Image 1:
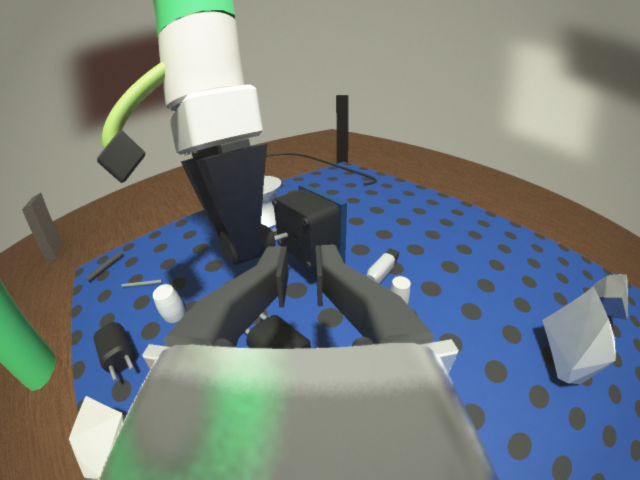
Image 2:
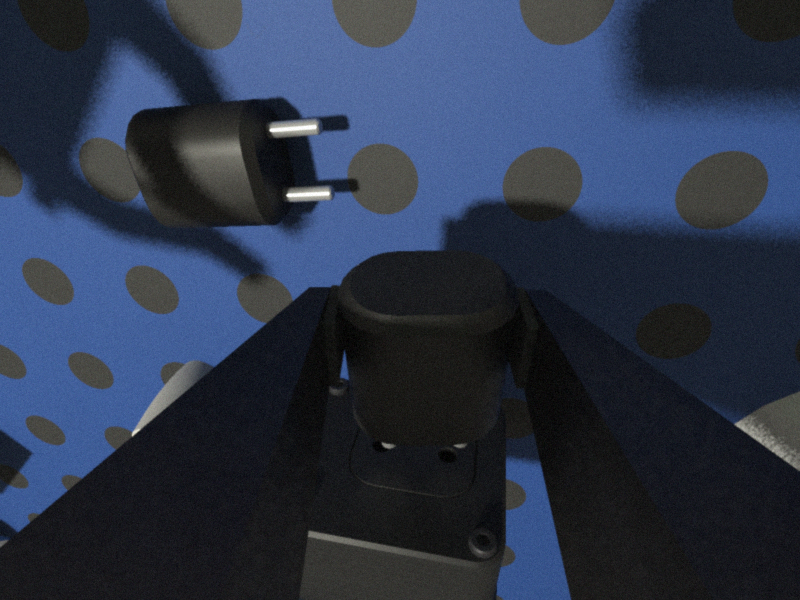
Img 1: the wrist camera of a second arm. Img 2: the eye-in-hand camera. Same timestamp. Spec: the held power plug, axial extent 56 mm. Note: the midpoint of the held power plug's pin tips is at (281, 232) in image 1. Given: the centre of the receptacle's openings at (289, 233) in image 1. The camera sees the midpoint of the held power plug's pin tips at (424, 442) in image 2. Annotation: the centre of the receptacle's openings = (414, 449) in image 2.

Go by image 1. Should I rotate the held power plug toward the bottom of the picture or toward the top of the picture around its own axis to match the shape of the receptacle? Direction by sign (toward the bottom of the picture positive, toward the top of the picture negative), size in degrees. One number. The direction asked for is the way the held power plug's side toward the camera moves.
+10

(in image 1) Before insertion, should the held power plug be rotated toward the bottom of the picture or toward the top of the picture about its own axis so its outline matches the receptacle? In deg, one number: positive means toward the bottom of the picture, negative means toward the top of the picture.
+10

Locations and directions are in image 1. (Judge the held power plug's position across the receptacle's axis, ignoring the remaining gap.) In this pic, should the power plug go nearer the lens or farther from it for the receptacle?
Nearer

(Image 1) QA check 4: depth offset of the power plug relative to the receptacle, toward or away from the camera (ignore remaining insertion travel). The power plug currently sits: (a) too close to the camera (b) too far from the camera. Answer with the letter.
b

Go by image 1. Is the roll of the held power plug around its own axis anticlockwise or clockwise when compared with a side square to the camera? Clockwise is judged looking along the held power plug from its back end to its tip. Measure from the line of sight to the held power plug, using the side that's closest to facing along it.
clockwise

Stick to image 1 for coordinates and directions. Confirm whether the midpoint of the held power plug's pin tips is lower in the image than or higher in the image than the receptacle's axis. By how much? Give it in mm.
higher, 4 mm

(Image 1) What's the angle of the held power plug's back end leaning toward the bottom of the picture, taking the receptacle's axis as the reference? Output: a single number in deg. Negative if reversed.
-6

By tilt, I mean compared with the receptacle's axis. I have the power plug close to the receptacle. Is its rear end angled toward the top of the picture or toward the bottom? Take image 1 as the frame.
Top
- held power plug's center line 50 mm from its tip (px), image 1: (231, 247)
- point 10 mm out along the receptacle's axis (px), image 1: (280, 237)
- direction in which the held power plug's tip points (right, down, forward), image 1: [0.75, -0.26, 0.61]
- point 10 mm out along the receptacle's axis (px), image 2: (415, 425)
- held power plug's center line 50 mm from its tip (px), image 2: (427, 302)
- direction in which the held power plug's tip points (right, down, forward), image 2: [0.02, 0.76, 0.65]
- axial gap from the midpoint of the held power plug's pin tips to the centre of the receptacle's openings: 7 mm
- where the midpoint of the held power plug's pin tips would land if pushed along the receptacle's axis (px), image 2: (423, 459)
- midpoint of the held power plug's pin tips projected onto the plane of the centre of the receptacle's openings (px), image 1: (287, 229)

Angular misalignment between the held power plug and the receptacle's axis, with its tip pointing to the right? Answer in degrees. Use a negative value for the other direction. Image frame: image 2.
+1
